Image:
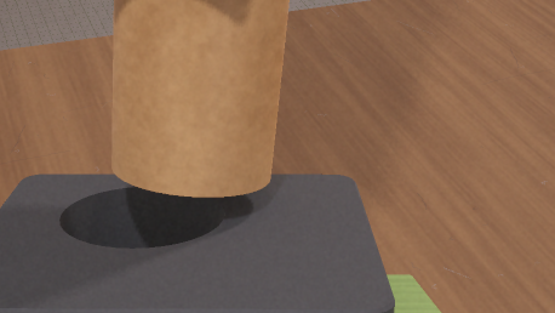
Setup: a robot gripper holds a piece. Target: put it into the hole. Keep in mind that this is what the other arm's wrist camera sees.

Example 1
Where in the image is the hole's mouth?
[142, 214]
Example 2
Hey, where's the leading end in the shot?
[191, 170]
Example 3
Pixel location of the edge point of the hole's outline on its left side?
[60, 217]
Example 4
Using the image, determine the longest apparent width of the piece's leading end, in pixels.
159 px
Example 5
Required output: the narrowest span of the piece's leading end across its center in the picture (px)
47 px
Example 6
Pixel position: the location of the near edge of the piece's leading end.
[195, 197]
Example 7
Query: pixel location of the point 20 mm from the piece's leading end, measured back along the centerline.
[200, 20]
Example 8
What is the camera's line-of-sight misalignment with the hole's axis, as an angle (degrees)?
68.3 degrees
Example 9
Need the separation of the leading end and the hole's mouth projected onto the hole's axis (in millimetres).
5 mm
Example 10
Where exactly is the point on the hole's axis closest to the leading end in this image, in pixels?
[140, 182]
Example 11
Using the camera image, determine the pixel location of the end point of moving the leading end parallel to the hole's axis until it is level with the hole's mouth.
[193, 201]
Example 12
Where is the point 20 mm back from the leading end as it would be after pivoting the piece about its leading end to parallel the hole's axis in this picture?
[186, 20]
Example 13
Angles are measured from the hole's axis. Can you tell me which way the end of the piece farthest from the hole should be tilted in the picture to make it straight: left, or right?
Left
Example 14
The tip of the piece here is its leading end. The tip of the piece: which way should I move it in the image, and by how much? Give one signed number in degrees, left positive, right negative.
-5.3°
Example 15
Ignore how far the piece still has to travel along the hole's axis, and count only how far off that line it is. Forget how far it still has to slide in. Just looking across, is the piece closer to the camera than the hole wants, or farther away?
farther away
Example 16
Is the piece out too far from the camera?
Yes
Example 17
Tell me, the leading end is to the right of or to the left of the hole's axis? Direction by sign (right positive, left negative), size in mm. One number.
7
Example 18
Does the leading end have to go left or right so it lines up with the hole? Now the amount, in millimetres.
left, 7 mm
